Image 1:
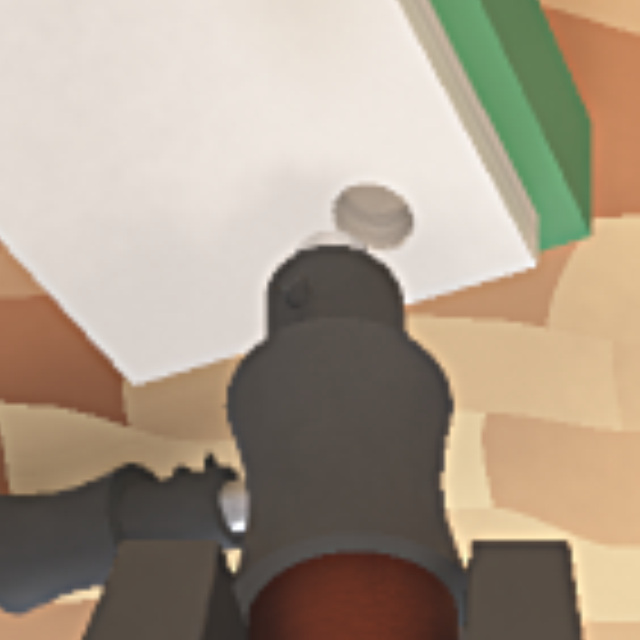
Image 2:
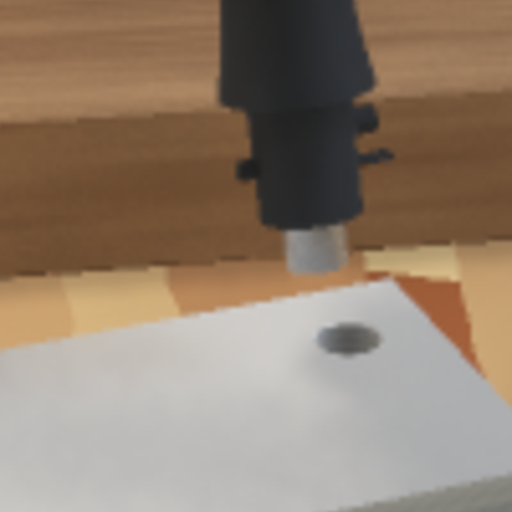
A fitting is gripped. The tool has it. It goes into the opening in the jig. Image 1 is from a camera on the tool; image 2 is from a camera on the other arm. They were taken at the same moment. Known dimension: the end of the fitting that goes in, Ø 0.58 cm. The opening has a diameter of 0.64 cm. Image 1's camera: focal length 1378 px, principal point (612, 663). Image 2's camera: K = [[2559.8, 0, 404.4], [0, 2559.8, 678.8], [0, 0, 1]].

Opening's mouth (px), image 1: (372, 218)
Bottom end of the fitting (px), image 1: (332, 263)
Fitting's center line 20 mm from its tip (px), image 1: (343, 442)
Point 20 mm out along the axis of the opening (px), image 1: (346, 402)
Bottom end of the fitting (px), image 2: (317, 265)
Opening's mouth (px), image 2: (348, 338)
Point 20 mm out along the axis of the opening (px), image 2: (347, 146)
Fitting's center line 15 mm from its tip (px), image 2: (299, 109)
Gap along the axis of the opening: 0.0087 m
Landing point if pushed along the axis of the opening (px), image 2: (318, 347)
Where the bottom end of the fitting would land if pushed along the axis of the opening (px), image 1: (345, 187)
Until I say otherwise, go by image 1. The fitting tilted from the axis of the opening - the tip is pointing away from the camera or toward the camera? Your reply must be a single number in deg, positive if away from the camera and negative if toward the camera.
8
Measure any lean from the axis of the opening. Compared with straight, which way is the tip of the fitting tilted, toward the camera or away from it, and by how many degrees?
Away from the camera, 8°
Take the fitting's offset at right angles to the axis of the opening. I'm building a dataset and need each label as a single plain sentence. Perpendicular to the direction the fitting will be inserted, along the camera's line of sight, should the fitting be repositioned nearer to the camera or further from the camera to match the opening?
It should be repositioned further from the camera.
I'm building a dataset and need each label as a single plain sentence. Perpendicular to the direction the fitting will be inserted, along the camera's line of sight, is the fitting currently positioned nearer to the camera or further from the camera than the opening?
It is positioned nearer to the camera.
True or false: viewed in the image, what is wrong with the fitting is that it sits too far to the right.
False
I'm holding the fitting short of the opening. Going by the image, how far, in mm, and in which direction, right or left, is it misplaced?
2.4 mm, left
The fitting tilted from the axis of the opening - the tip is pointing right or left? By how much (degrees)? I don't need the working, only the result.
Left, 7 degrees
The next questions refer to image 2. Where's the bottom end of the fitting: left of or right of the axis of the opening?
Left
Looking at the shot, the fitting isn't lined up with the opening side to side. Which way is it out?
Left
